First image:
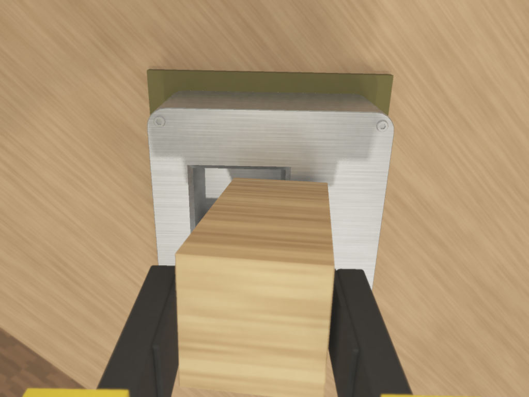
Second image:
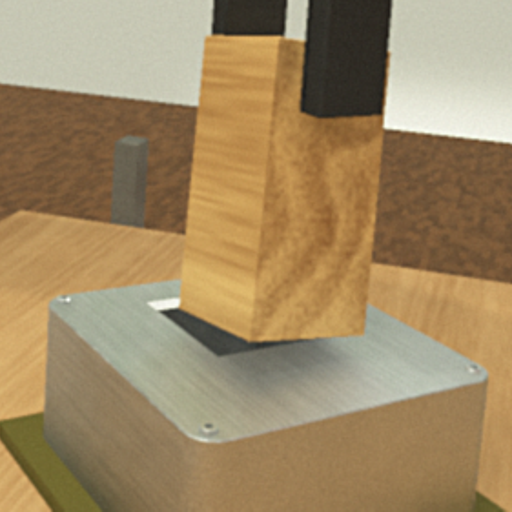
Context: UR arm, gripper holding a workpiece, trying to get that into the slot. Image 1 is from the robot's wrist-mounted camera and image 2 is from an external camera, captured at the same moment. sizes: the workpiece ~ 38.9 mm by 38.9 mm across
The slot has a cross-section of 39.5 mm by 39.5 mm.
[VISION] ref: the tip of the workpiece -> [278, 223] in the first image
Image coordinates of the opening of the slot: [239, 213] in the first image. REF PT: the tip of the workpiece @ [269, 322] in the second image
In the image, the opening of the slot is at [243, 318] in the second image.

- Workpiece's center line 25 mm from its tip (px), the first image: [272, 246]
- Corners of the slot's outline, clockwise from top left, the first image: [192, 169], [286, 171], [282, 253], [195, 251]
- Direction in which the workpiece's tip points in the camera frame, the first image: [0.12, -0.28, 0.95]
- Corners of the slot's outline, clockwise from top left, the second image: [156, 304], [262, 288], [333, 332], [220, 352]
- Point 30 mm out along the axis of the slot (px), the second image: [250, 223]
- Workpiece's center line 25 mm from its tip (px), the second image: [277, 236]
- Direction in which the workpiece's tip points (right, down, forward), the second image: [-0.10, 1.00, -0.01]
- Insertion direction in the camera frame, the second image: [-0.07, 0.99, 0.15]
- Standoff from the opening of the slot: 0.55 cm
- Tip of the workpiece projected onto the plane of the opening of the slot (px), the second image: [268, 340]
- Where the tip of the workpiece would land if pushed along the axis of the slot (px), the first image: [278, 218]
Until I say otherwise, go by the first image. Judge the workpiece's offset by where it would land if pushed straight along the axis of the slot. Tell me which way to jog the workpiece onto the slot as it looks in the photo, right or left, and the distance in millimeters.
Left, 17.2 millimeters
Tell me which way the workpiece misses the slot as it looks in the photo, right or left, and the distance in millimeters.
Right, 17.2 millimeters
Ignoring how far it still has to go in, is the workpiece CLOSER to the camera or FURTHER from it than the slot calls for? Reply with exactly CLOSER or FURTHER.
FURTHER
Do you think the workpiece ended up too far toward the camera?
No
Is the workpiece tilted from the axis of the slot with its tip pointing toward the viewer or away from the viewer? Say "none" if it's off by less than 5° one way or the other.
Away
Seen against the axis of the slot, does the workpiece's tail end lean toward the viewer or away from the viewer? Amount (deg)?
6° toward
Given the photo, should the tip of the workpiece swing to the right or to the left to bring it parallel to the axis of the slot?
Left
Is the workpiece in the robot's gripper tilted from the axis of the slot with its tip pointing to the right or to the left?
Right
